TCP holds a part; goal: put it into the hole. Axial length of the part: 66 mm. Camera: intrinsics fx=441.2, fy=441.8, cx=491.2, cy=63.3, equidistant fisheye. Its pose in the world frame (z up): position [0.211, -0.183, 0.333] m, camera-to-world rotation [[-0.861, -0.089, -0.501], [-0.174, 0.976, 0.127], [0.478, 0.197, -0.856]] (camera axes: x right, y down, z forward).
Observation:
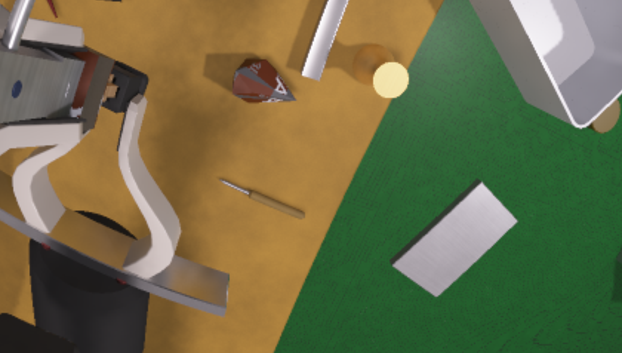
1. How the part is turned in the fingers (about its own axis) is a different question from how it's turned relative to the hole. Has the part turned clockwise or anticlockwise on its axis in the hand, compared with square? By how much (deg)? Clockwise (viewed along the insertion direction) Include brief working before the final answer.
Across its tip, its midline runs from x=101, y=99 to x=109, y=72
Square in the fingers, that would run from x=105, y=100 to x=105, y=71
So it's rolled about 20° clockwise
Final answer: 20 degrees clockwise
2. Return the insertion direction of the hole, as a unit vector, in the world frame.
[0.02, 0.26, -0.97]
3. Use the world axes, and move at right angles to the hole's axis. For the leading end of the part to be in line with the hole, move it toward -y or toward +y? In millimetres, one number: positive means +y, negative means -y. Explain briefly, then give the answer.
Move toward the bottom of the picture ≈ 0.3 mm, along [-0.06, 0.97, 0.25]
Move further from the camera ≈ 6.6 mm, along [1.00, 0.05, 0.04]
y: 0.3 × 0.97 + 6.6 × 0.05 = 0.6 mm
Final answer: 0.6
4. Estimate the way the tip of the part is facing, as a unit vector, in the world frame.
[0.02, 0.26, -0.97]
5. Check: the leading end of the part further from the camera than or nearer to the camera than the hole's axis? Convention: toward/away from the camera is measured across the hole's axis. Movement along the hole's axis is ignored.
Nearer
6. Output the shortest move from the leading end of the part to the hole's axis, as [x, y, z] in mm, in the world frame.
[6.5, 0.7, 0.3]
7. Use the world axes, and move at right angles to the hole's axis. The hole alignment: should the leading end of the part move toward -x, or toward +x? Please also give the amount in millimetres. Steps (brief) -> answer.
Move toward the bottom of the picture ≈ 0.3 mm, along [-0.06, 0.97, 0.25]
Move further from the camera ≈ 6.6 mm, along [1.00, 0.05, 0.04]
x: 0.3 × -0.06 + 6.6 × 1.0 = 6.6 mm
Final answer: 6.6 mm +x
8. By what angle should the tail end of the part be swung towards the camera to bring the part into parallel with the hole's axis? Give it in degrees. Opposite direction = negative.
0
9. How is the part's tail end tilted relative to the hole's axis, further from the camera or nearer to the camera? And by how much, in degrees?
0 degrees
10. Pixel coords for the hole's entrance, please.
x=107, y=87
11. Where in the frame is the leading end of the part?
x=105, y=86
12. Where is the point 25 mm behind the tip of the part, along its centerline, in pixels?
x=72, y=84
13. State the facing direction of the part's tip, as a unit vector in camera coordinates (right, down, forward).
[-0.53, 0.06, 0.85]
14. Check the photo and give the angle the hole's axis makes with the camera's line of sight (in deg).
18
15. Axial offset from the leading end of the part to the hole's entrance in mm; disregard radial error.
22.4 mm
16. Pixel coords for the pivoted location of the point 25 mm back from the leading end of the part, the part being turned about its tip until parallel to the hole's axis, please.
x=72, y=84
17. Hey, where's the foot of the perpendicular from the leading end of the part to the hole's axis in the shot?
x=84, y=86
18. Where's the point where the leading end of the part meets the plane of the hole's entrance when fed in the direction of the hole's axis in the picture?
x=126, y=87
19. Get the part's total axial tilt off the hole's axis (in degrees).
0
